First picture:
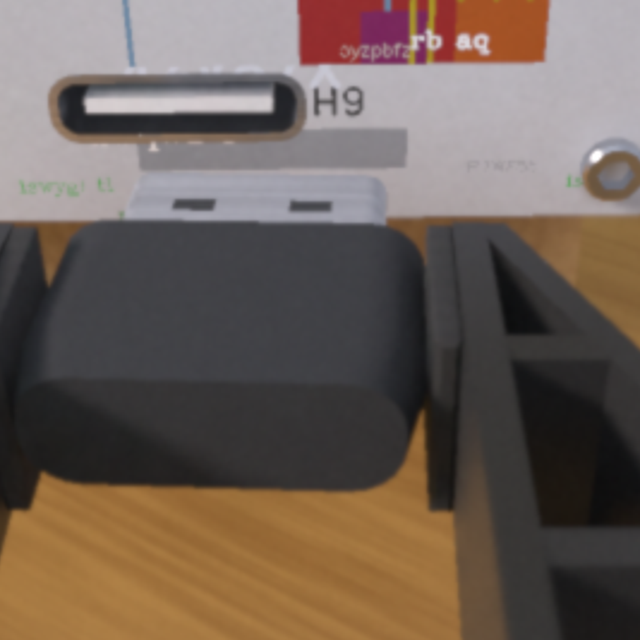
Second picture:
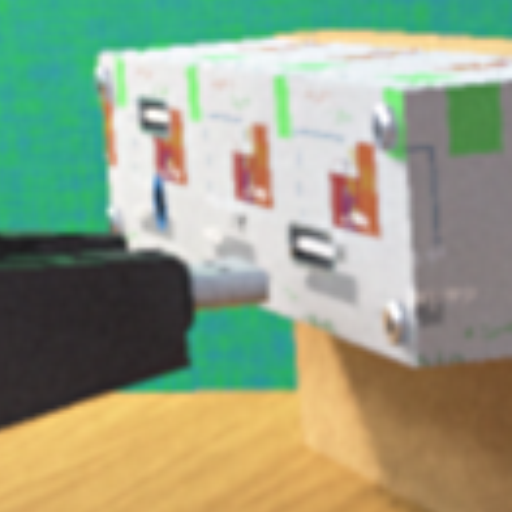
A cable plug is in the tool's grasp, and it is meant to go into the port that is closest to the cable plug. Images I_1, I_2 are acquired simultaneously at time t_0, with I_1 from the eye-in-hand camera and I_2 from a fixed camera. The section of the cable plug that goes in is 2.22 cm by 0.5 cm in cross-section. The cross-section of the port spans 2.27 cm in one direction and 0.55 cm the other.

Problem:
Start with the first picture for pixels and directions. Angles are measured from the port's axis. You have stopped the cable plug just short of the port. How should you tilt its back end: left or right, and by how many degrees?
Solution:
Right, 3.4°
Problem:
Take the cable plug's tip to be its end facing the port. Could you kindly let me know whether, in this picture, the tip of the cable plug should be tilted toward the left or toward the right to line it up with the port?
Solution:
The tip should be tilted toward the left.
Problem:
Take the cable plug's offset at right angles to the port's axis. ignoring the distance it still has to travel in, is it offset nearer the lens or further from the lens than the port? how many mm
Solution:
further from the lens, 1.2 mm
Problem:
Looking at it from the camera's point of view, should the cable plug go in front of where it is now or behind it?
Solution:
front
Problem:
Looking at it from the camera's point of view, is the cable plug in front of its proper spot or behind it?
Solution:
behind
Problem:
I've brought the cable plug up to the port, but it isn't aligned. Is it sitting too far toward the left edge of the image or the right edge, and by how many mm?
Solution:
The right edge, 8.7 mm
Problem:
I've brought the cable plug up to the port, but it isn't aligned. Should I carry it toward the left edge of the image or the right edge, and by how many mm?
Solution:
The left edge, 8.7 mm
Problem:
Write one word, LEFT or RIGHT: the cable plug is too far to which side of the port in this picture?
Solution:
RIGHT
